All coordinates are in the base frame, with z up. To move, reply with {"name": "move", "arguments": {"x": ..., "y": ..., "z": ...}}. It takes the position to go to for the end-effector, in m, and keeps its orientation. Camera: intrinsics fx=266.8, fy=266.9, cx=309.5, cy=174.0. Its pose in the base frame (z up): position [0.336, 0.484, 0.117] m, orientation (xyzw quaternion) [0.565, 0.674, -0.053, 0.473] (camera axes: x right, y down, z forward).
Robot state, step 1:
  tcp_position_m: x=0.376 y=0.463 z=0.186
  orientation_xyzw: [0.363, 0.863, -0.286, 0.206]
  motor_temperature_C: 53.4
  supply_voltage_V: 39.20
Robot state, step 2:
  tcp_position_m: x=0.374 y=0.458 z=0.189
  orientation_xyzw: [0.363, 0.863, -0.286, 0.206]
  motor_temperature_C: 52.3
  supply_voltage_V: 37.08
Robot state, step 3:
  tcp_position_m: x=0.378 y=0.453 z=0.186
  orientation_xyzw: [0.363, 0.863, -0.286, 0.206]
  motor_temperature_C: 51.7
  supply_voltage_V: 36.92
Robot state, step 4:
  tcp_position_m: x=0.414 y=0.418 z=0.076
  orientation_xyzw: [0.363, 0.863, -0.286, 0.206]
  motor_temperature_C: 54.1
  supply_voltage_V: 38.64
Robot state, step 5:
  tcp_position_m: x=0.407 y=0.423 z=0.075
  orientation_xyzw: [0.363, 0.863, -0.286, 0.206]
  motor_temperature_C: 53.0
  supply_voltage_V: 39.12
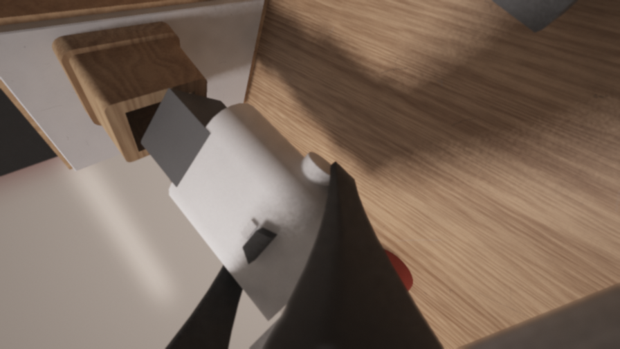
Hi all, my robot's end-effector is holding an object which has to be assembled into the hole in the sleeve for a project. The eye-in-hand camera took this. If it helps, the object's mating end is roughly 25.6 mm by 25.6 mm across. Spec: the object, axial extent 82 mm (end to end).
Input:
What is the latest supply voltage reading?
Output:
39.12 V
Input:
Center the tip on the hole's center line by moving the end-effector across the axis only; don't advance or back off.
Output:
{"name": "move", "arguments": {"x": 0.409, "y": 0.422, "z": 0.081}}
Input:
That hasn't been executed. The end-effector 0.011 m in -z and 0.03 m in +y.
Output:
{"name": "move", "arguments": {"x": 0.407, "y": 0.453, "z": 0.064}}
